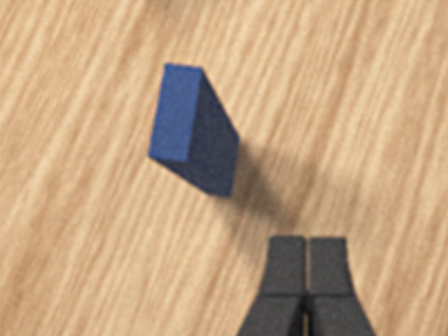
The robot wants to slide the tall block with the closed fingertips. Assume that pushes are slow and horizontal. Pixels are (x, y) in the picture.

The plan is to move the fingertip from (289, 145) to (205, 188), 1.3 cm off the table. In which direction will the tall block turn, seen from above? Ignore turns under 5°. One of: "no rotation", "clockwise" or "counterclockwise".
clockwise
